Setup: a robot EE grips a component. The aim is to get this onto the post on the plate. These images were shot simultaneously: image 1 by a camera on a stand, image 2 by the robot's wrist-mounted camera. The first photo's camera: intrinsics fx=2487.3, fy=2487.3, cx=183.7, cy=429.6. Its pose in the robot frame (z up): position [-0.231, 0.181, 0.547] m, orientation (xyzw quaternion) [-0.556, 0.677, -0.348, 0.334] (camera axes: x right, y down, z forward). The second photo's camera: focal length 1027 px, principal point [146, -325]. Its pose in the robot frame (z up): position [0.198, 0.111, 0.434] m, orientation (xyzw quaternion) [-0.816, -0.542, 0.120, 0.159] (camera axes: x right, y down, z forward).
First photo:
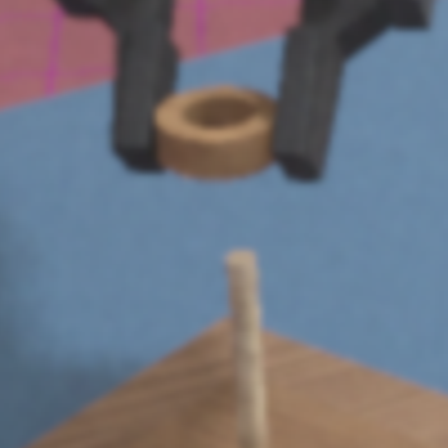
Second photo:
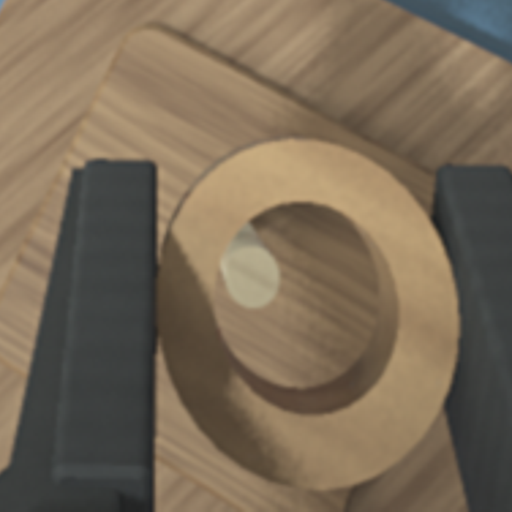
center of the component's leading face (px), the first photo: [221, 153]
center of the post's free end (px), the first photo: [241, 257]
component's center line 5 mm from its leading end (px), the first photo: [220, 131]
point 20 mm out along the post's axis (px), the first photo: [235, 170]
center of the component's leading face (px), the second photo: [294, 287]
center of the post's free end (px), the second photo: [252, 276]
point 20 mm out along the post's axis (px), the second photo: [267, 307]
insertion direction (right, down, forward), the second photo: [0.02, 0.39, 0.92]
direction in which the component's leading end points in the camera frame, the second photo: [0.03, 0.39, 0.92]
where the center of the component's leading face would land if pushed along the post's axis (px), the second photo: [270, 253]
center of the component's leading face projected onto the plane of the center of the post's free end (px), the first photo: [228, 262]

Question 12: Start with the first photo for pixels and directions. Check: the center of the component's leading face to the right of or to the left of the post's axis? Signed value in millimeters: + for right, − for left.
-2.7

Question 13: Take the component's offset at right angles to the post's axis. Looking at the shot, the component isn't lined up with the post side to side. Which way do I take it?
Right

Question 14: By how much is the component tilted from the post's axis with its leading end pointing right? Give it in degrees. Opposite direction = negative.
0

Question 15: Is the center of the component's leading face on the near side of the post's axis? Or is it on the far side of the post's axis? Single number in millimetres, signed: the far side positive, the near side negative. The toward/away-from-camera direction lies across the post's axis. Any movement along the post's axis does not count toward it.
-1.7

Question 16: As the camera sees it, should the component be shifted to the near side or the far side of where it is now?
the far side

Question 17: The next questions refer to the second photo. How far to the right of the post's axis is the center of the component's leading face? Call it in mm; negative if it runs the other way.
2.2

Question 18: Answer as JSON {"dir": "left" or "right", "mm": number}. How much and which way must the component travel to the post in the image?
{"dir": "left", "mm": 2.2}
